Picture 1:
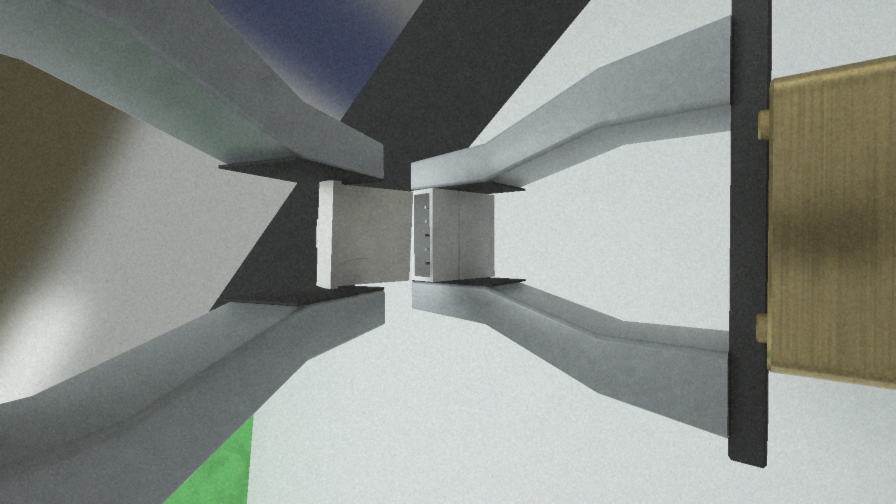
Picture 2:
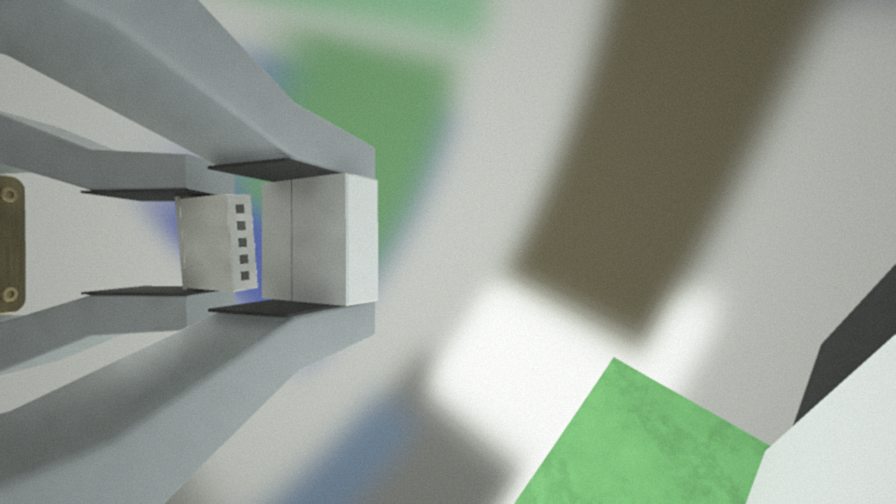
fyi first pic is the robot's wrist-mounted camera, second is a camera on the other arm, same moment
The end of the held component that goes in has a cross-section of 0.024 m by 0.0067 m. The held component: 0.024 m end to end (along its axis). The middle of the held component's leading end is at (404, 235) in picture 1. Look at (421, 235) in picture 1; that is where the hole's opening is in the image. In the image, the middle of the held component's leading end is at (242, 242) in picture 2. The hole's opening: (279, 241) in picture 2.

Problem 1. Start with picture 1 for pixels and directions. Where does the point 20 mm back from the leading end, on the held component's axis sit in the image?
(338, 234)

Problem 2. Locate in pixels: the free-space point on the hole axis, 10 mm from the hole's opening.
(394, 235)

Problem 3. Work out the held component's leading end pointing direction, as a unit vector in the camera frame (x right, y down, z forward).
[0.74, -0.02, 0.67]

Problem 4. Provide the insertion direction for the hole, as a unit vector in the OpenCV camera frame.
[0.73, -0.02, 0.68]

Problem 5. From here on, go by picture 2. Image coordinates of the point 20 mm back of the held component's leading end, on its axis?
(199, 242)

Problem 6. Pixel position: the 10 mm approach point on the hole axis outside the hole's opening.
(254, 241)

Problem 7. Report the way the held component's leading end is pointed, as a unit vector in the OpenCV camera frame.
[0.85, 0.00, -0.52]

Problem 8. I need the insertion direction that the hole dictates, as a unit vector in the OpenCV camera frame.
[0.86, 0.00, -0.51]

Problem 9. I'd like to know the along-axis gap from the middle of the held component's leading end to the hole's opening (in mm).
9 mm

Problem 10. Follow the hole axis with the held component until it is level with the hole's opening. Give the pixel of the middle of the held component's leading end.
(266, 242)

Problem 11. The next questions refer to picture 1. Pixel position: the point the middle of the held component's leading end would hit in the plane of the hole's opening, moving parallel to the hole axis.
(430, 236)

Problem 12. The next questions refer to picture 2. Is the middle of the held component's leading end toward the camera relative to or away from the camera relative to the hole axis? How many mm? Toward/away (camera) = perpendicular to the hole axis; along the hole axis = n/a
Toward, 4 mm

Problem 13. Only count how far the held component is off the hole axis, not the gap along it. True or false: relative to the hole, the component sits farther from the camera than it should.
False

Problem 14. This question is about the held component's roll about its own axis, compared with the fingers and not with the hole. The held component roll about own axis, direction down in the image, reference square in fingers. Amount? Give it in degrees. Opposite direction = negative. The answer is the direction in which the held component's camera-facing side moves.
4.7

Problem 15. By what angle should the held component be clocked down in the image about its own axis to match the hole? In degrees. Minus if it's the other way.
-4.7

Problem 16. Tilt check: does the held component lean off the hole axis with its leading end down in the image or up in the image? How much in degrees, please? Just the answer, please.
Down, 0.2°

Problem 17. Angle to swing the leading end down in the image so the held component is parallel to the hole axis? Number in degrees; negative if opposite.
-0.2

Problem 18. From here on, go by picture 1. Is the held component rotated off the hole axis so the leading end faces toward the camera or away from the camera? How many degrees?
Toward, 0.5°
